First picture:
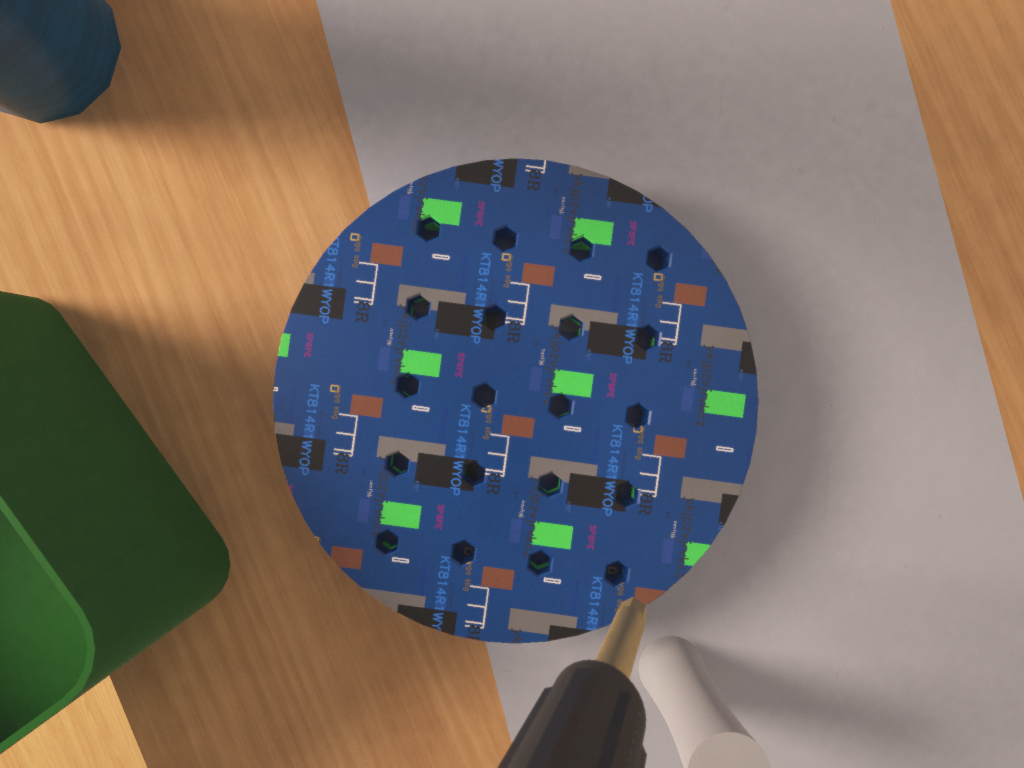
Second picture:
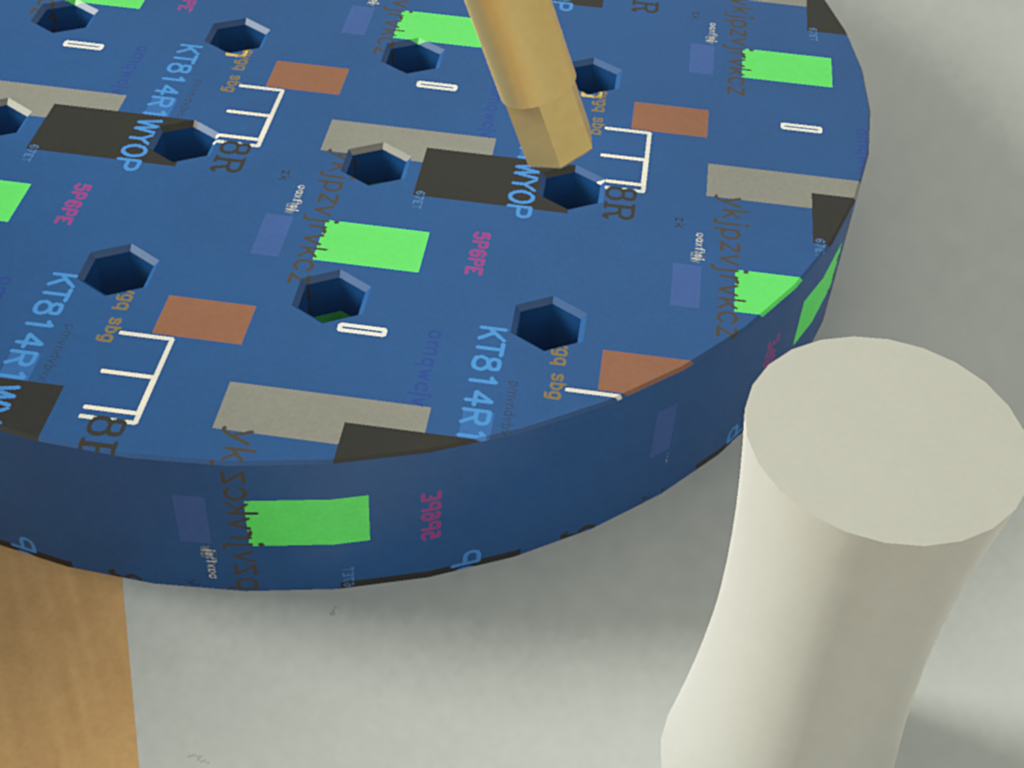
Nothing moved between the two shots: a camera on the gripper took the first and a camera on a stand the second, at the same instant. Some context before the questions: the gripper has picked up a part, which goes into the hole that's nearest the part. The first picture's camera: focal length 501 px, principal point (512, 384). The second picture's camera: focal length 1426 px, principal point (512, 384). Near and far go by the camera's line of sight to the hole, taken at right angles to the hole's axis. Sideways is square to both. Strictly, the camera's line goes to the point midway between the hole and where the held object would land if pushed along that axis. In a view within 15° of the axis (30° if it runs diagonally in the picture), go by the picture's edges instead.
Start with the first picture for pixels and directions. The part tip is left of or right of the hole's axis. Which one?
Left

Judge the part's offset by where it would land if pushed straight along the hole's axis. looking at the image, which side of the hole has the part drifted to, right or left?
left

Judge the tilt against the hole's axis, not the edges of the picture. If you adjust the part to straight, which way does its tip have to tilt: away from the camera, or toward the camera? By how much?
Toward the camera, 13.3 degrees

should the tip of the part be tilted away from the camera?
no

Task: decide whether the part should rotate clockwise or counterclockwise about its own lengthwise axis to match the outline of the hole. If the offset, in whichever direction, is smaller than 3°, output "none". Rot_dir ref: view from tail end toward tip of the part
Clockwise

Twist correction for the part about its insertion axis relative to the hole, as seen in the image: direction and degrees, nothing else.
clockwise 8.2°

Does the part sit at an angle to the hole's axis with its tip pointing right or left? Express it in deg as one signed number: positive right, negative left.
16.4

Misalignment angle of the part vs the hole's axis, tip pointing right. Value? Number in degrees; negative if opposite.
16.4

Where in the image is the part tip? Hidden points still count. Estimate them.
(633, 610)

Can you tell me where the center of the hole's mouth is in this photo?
(617, 574)

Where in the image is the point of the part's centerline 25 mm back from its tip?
(623, 639)

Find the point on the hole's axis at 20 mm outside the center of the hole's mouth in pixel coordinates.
(627, 594)

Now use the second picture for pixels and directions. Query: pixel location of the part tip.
(560, 150)

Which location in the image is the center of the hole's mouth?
(549, 323)

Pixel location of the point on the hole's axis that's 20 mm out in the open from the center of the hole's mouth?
(558, 215)

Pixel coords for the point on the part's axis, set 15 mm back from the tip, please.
(526, 52)

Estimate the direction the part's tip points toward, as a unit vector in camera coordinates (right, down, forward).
[0.31, 0.71, 0.63]

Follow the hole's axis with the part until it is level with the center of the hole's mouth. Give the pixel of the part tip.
(545, 327)

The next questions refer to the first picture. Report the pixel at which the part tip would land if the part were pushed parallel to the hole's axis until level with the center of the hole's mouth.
(615, 576)
